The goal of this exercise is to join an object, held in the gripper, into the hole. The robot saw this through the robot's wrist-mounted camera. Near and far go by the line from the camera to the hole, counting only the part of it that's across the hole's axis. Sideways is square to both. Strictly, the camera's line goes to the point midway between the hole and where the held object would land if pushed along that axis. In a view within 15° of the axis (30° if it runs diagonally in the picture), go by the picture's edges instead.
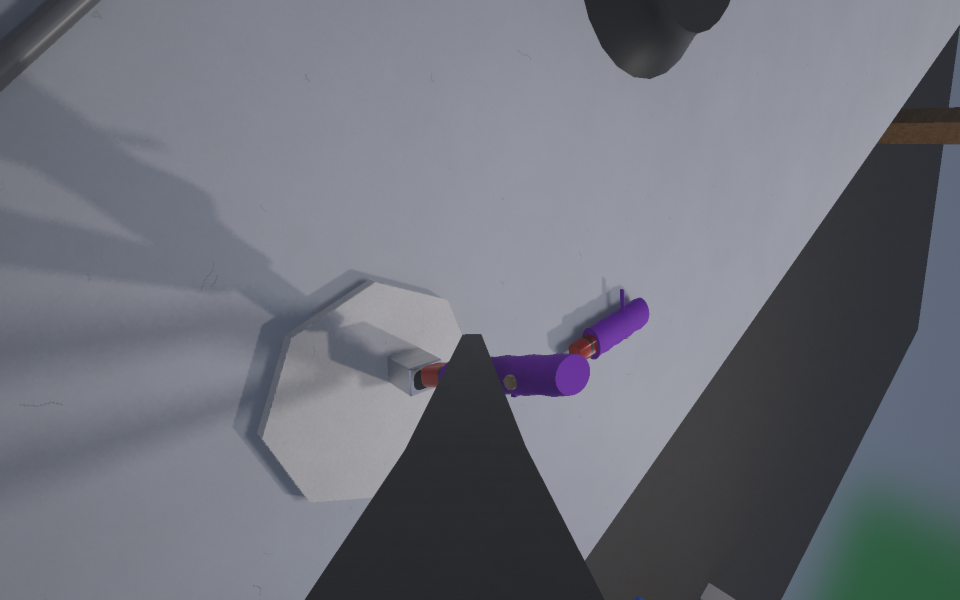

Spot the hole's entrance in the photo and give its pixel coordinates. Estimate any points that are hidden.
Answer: (426, 377)

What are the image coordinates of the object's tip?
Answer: (432, 374)

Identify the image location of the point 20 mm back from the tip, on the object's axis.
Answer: (485, 374)

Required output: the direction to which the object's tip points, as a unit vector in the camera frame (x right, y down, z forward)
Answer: [-0.72, 0.10, 0.68]

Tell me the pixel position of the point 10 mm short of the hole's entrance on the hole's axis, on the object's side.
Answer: (448, 390)

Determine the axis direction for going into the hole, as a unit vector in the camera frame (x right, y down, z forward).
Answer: [-0.65, -0.23, 0.73]

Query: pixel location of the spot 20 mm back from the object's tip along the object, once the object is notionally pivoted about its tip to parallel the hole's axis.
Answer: (479, 401)

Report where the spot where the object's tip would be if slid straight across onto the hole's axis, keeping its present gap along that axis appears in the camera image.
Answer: (433, 381)

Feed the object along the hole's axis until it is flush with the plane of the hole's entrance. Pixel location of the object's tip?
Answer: (425, 370)

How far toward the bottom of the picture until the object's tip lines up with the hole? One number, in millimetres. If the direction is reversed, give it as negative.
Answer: +1.5

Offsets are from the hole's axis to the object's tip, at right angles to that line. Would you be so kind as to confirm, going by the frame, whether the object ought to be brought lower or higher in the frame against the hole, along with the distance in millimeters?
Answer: Lower, 1.5 mm

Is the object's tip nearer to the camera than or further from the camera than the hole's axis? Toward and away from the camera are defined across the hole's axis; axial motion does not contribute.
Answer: Nearer

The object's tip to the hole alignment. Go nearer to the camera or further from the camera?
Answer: Further

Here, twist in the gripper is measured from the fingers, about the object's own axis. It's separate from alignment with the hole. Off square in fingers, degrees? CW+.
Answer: +8°

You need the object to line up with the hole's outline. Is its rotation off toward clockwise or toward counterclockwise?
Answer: It's off toward clockwise.

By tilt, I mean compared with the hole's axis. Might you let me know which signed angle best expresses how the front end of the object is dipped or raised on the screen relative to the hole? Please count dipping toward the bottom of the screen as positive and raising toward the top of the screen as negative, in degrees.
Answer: +19°

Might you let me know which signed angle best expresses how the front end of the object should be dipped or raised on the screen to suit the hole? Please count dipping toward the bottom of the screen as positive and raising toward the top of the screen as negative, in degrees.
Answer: -19°

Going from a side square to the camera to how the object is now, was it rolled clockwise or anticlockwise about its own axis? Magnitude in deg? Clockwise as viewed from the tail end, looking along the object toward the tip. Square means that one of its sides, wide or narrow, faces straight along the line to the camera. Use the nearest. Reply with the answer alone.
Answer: Anticlockwise, 13°

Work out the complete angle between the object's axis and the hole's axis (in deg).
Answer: 19°
